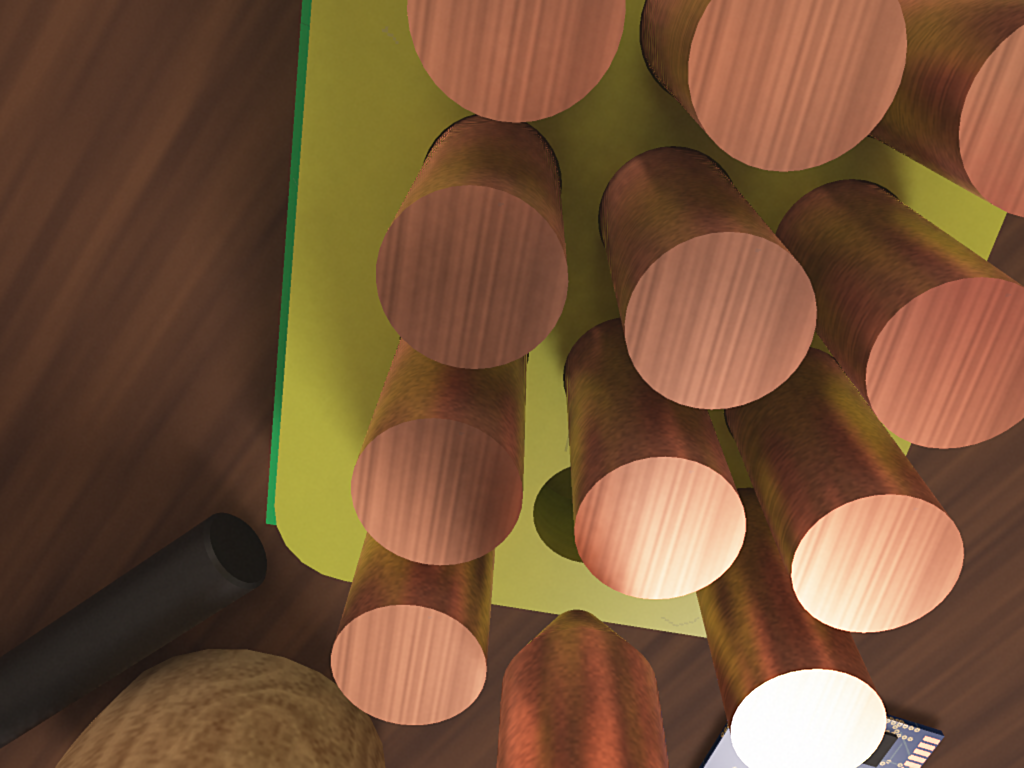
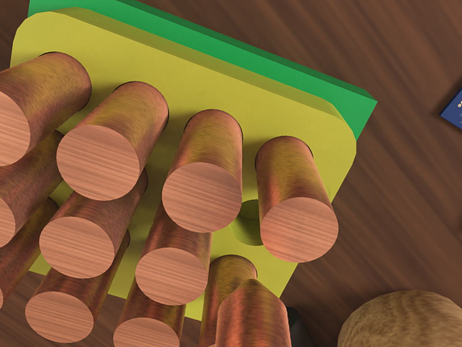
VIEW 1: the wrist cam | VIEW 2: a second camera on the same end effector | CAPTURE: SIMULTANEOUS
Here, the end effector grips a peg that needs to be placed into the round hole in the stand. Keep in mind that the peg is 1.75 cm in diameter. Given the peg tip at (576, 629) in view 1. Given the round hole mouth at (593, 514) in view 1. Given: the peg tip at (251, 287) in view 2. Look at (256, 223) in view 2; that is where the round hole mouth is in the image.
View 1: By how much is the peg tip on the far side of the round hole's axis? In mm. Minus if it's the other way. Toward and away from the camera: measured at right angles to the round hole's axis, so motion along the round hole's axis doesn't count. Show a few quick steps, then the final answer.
View 1: tip at (576, 629), round hole at (593, 514)
View 2: tip at (251, 287), round hole at (256, 223)
Let g be the gap along the axis, d the offset away from view 1's camera, and s the offset to the right in view 1
s ≈ -3.4 mm
In view 1 it looks 13.8 mm out along the axis: 0.55 g + 0.83 d + 0.02 s = 13.8
In view 2 it looks -2.2 mm across the axis (right is positive): 0.99 d + 0.16 s = -2.2
Solving: g = 27.7 mm, d = -1.7 mm
So: -1.7
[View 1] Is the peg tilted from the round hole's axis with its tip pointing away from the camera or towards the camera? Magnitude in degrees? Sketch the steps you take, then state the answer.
If it were straight, the peg would be seen about 40° from end-on
It's seen about 40° from end-on
Its tail end leans 40 - 40 = 0°
So: 0 degrees
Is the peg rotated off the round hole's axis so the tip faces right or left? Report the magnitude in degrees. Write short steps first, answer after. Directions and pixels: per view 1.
Tip at (576, 629)
20 mm back along its center line: (581, 758)
If it were straight, that would be at (583, 758)
The difference has a component of 1.9 px left
At about 9.69 px/mm, that's 1.9 / 9.69 = 0.2 mm
Its tail end leans asin(0.2 / 20) = 1° that way, so its tip points right
So: Right, 1 degree
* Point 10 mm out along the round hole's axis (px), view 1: (596, 553)
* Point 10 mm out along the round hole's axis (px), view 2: (257, 240)
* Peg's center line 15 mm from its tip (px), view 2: (252, 330)
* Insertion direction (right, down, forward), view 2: [0.02, -0.43, 0.90]
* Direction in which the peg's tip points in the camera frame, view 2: [0.03, -0.44, 0.90]
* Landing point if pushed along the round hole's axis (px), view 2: (249, 231)
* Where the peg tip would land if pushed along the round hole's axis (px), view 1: (569, 506)
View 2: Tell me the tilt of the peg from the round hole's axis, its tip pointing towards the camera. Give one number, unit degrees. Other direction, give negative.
1
